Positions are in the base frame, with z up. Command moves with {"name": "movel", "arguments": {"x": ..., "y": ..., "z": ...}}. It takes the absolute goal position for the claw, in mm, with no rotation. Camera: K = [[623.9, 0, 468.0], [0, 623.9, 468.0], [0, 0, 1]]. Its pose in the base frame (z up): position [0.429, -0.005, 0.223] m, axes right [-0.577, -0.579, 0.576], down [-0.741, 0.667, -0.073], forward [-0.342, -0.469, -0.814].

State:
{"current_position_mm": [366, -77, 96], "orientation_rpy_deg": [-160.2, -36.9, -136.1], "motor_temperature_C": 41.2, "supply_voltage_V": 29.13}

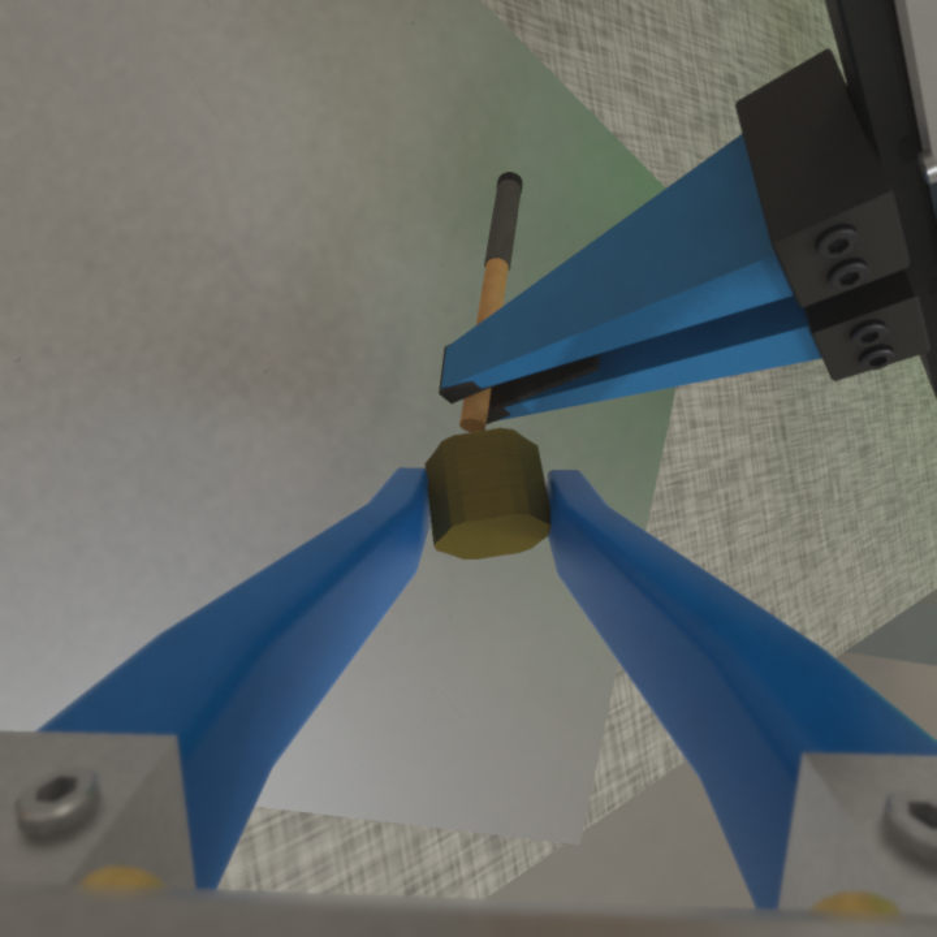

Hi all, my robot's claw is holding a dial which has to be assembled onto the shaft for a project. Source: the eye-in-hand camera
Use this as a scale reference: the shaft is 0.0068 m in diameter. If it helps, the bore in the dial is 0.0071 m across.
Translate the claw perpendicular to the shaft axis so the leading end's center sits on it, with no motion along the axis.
{"name": "movel", "arguments": {"x": 369, "y": -75, "z": 94}}
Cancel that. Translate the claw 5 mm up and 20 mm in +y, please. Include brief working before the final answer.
Now at [366, -77, 96]
Move by [0, 20, 5]
x: 366 + 0 = 366
y: -77 + 20 = -57
z: 96 + 5 = 101
So: {"name": "movel", "arguments": {"x": 366, "y": -57, "z": 101}}
